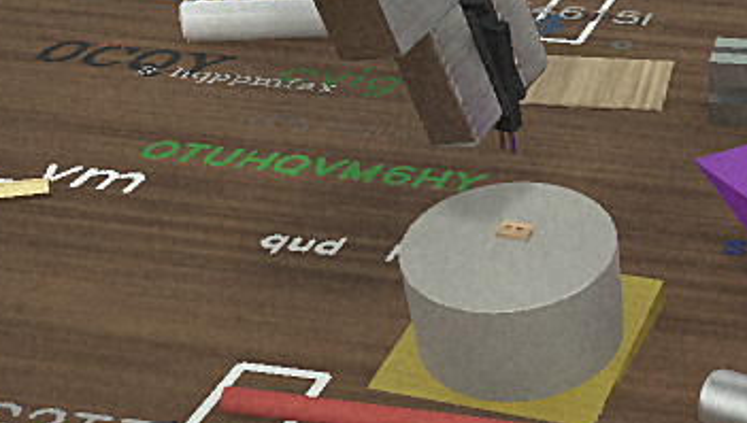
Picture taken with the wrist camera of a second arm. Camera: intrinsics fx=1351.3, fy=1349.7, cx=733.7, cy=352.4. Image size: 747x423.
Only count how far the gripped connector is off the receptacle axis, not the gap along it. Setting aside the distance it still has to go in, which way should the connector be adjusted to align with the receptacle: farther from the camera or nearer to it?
Nearer

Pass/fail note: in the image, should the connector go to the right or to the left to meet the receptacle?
To the left
